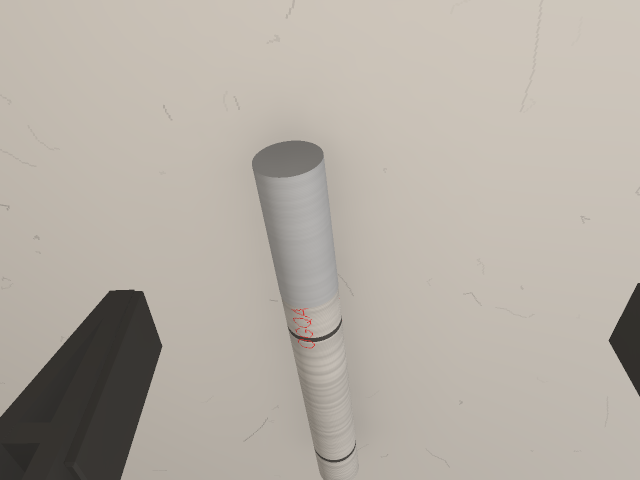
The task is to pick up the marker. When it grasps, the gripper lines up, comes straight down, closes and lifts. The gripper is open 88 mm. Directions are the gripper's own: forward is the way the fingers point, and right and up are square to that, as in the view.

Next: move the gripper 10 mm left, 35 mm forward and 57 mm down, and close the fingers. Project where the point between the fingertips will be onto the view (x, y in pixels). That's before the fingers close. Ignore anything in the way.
[331, 357]

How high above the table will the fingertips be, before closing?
7 mm

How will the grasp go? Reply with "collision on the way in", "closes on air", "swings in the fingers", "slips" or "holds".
holds

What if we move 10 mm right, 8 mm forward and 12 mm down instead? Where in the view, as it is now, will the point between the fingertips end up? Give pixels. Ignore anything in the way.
[423, 323]

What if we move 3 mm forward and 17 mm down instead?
[379, 357]

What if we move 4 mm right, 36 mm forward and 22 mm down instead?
[383, 271]

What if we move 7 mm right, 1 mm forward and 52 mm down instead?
[402, 451]

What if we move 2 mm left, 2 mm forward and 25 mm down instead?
[368, 386]

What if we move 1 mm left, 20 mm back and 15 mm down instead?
[383, 460]
